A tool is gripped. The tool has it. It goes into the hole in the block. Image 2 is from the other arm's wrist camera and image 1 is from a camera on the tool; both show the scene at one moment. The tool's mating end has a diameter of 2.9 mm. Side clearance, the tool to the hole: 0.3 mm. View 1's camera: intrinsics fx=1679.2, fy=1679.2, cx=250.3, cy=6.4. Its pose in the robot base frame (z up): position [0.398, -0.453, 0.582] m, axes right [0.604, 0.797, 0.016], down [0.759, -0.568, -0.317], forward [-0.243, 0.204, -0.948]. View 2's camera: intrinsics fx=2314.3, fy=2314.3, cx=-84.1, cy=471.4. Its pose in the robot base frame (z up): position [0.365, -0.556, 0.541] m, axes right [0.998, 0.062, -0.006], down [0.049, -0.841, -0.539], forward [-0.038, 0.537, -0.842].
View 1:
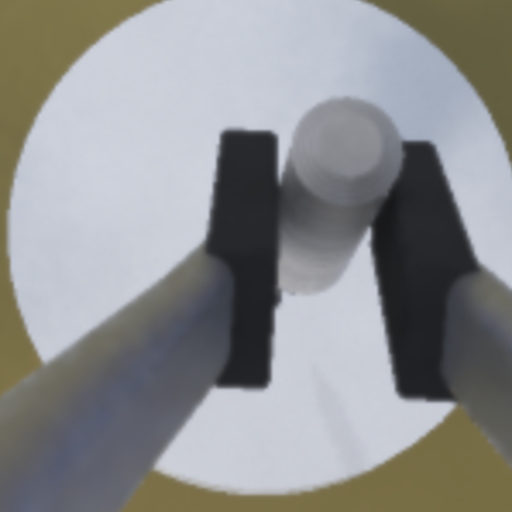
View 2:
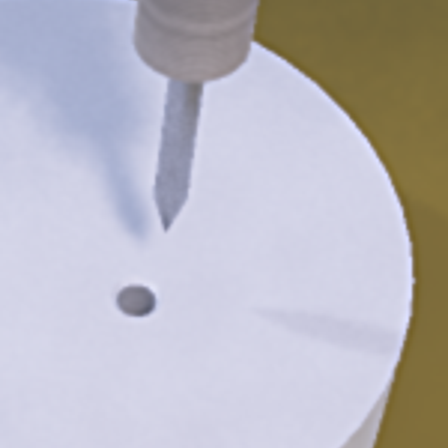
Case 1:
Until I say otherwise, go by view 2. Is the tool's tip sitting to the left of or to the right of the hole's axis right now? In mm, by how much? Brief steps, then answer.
Bottom at [165, 229], hole at [137, 296]
Gap along the axis ≈ 7.9 mm
Pushed straight in, it lands at [158, 283]
Its miss has a component of 19.6 px to the right
Scale that way ≈ 11.18 px/mm
Offset = 19.6 / 11.18 = 1.8 mm
Answer: Right, 1.8 mm
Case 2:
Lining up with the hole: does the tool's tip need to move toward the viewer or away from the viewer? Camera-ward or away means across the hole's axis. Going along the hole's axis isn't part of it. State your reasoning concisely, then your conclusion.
Bottom at [165, 229], hole at [137, 296]
Gap along the axis ≈ 7.9 mm
Pushed straight in, it lands at [158, 283]
Its miss has a component of 15.3 px away from the viewer
Scale that way ≈ 8.88 px/mm
Offset = 15.3 / 8.88 = 1.7 mm
Answer: Toward
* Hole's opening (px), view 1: [268, 294]
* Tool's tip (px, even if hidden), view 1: [290, 289]
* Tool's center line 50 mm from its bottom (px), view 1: [330, 191]
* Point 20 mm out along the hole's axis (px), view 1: [272, 266]
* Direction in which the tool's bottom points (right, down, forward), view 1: [-0.05, 0.34, 0.94]
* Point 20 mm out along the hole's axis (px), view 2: [155, 150]
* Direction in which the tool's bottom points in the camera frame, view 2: [0.00, 0.57, 0.82]
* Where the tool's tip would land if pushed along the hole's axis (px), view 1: [287, 299]
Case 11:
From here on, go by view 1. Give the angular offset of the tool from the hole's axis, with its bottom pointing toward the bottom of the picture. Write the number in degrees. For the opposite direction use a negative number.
1
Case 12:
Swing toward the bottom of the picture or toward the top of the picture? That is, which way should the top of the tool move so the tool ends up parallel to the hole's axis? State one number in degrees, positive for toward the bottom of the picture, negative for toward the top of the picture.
1
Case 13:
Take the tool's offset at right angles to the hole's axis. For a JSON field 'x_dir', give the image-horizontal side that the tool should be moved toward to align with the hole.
left
